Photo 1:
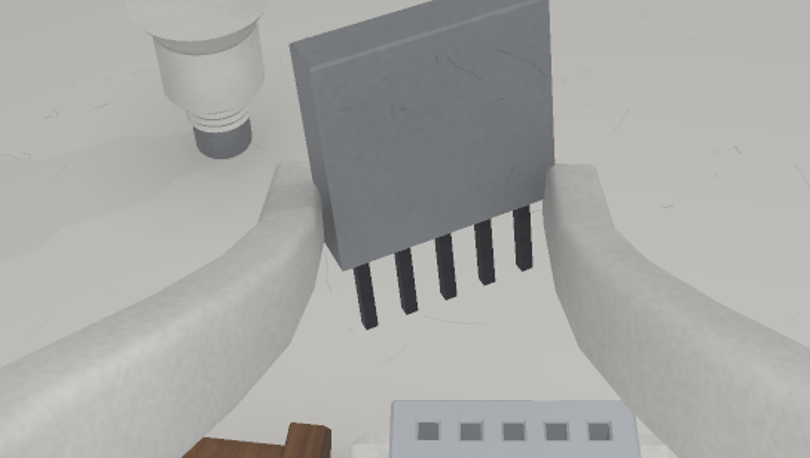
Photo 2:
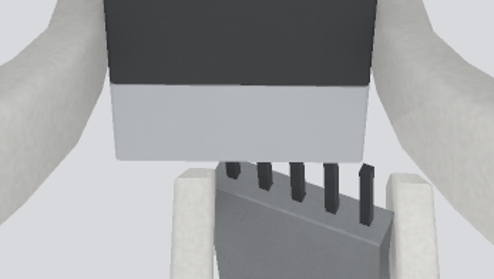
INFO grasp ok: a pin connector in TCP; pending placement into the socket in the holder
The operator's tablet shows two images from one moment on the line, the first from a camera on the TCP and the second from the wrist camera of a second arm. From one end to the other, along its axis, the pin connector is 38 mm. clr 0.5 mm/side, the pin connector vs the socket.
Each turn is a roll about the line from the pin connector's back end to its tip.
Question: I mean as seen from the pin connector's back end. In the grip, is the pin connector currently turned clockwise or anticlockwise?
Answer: Anticlockwise
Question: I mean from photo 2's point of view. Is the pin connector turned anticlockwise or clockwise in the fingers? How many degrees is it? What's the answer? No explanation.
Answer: Clockwise, 25.0°
